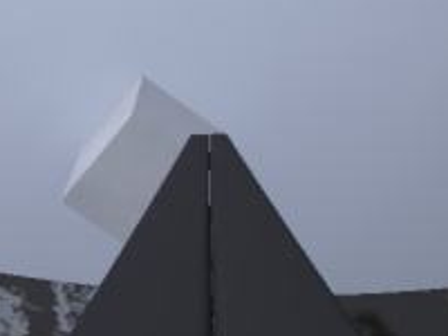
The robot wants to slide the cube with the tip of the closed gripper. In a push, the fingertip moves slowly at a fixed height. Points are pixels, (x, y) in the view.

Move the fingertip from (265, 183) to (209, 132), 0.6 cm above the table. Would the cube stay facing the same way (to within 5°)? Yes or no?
No
